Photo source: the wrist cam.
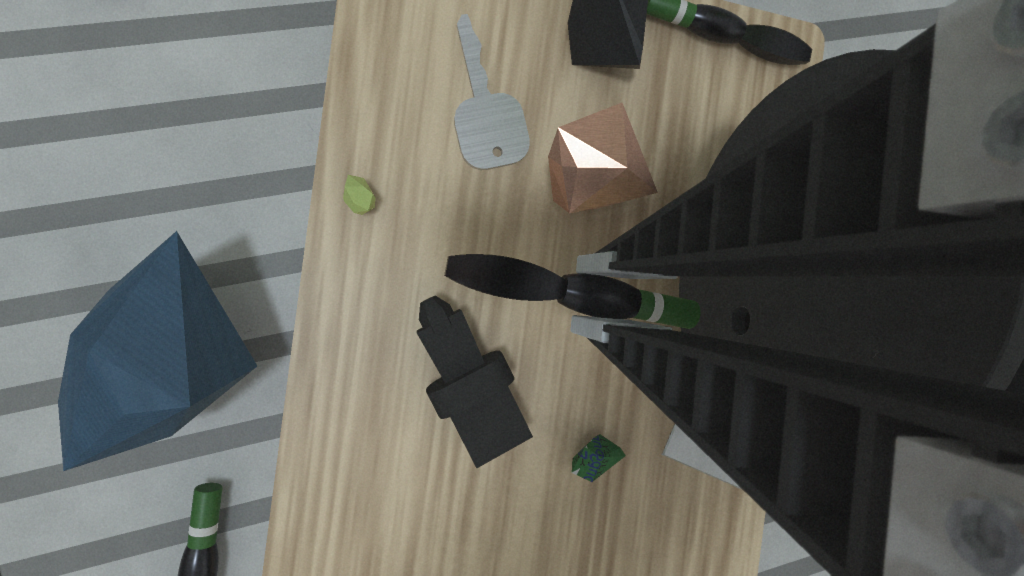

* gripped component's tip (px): x=691, y=314
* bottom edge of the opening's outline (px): x=738, y=335
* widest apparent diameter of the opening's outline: 29 px
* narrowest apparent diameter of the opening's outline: 19 px
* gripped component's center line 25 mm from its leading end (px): x=617, y=300
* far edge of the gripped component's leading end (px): x=684, y=314
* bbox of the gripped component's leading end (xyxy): [683, 301, 700, 328]
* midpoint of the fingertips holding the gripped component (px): x=603, y=296
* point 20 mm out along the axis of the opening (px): x=683, y=315
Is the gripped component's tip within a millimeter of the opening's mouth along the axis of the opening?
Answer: no
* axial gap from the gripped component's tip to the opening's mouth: 20 mm
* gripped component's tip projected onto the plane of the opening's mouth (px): x=751, y=320
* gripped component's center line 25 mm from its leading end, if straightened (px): x=615, y=307
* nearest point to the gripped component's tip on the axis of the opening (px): x=681, y=315
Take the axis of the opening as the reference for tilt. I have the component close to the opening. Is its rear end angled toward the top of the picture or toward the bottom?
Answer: Top
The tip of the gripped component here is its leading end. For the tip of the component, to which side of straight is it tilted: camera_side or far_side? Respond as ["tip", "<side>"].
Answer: ["tip", "far_side"]
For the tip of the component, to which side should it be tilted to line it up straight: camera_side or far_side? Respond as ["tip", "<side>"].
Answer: ["tip", "camera_side"]
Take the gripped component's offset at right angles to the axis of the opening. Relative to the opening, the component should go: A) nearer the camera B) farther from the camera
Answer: B
